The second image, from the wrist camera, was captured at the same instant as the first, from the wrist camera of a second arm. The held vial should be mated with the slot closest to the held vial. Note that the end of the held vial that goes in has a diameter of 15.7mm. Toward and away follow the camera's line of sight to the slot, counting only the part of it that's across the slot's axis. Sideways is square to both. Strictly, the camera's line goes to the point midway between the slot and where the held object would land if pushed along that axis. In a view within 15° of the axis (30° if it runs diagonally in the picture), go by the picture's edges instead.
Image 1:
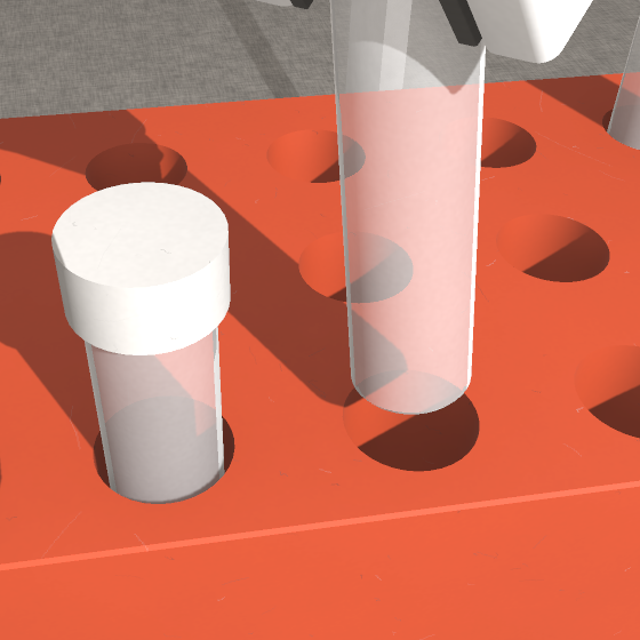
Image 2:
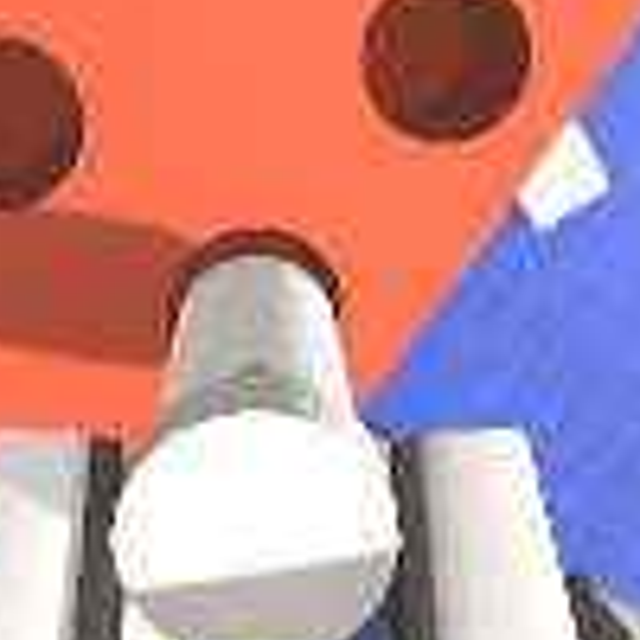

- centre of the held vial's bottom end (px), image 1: [410, 378]
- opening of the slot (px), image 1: [410, 417]
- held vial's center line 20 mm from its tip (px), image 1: [409, 250]
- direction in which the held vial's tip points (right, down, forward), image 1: [0.09, 0.79, 0.60]
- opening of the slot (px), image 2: [255, 313]
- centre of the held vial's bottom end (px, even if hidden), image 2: [255, 329]
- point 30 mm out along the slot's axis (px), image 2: [302, 386]
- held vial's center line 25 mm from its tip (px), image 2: [255, 394]
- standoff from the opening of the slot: 7 mm
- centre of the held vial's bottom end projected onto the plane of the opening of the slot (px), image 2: [246, 314]
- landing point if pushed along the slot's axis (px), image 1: [405, 414]

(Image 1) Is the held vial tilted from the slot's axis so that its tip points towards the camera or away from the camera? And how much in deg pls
4° towards

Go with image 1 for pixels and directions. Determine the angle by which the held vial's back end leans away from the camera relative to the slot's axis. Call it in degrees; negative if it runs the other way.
+4

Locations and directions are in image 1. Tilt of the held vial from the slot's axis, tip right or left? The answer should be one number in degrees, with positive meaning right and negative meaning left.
+7

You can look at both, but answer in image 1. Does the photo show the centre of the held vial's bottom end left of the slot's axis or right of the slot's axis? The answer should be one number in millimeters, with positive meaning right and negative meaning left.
-1

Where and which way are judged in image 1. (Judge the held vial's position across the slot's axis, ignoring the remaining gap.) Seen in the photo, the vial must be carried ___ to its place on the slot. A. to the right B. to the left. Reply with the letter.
A
